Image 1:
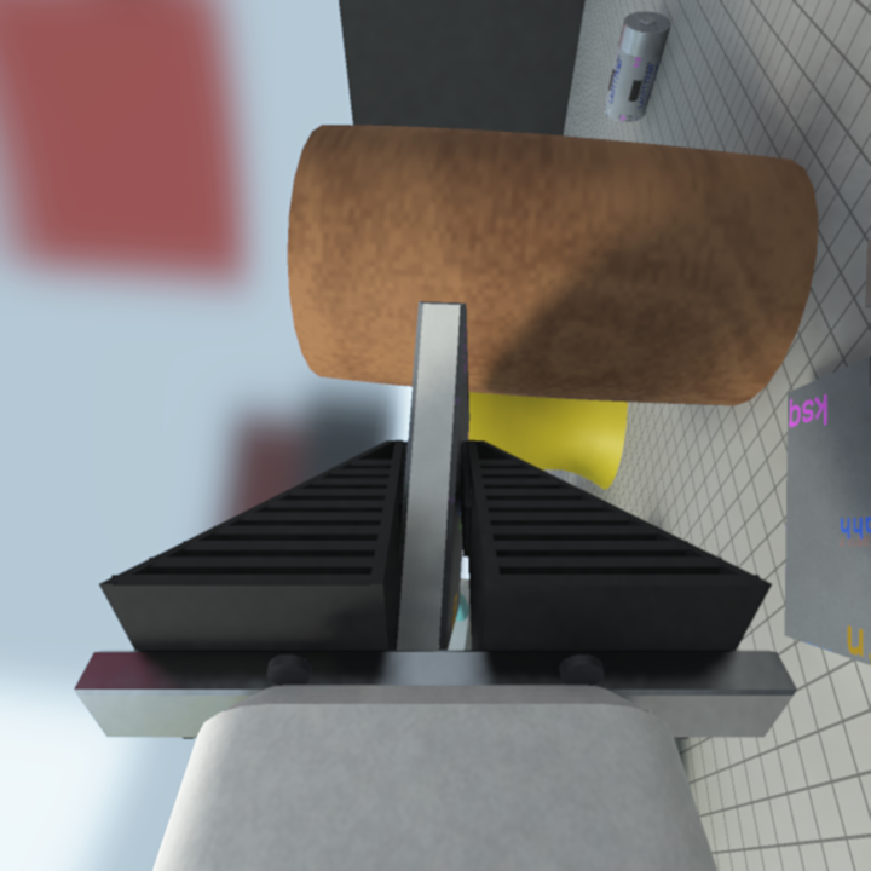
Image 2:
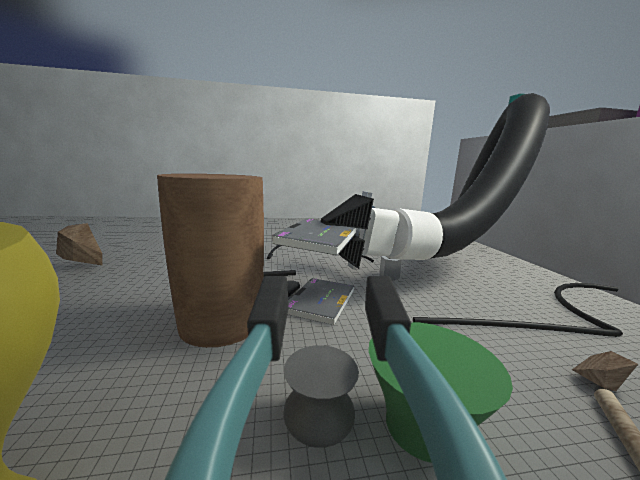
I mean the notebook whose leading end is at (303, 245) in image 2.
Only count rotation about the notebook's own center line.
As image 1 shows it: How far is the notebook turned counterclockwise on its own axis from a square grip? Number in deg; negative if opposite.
-4
